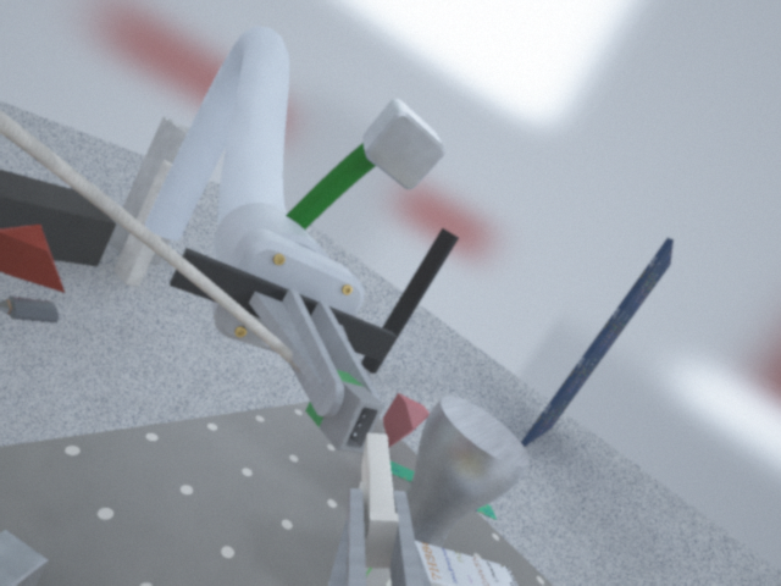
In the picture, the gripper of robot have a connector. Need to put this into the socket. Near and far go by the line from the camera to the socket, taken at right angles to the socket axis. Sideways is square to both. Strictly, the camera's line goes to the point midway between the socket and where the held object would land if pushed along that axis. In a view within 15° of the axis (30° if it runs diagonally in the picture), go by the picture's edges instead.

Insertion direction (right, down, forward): [-0.53, -0.27, 0.80]

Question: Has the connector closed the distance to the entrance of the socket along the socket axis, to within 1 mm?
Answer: No

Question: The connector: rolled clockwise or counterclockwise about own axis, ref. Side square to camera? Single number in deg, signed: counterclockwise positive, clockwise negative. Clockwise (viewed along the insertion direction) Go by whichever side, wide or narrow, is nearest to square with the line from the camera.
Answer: -11
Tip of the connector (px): (374, 451)
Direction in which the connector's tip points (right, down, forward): [-0.08, -0.35, 0.93]
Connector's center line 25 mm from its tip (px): (378, 527)

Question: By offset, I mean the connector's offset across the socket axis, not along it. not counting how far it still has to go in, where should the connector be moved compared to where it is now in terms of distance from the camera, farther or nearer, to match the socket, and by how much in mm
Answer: nearer, 1 mm

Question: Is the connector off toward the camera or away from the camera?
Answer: away from the camera
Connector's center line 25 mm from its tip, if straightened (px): (429, 510)

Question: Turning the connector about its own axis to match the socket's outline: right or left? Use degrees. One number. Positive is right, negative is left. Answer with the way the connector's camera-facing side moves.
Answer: +22

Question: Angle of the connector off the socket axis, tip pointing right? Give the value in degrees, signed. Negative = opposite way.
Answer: +24

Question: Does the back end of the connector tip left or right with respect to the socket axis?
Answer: Left
